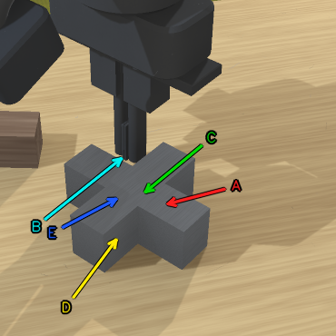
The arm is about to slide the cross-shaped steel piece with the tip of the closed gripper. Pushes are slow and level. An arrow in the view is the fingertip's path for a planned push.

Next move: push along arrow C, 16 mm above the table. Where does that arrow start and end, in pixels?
From [201, 145] to [145, 191]

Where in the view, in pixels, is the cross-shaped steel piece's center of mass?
[135, 204]

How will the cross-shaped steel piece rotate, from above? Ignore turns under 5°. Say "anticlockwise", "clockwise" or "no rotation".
no rotation
